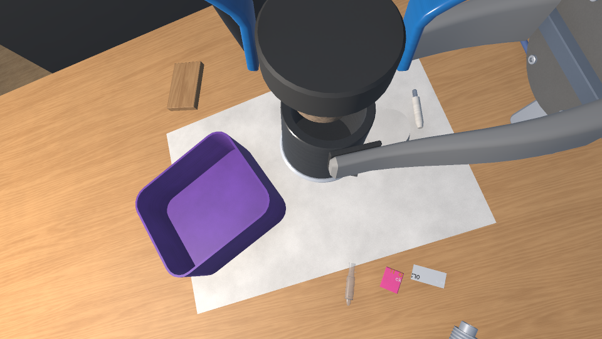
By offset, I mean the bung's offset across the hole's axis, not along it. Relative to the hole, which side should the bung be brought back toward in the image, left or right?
Right

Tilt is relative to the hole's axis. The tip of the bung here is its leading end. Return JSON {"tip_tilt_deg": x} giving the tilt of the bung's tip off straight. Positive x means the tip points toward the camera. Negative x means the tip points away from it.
{"tip_tilt_deg": -2}
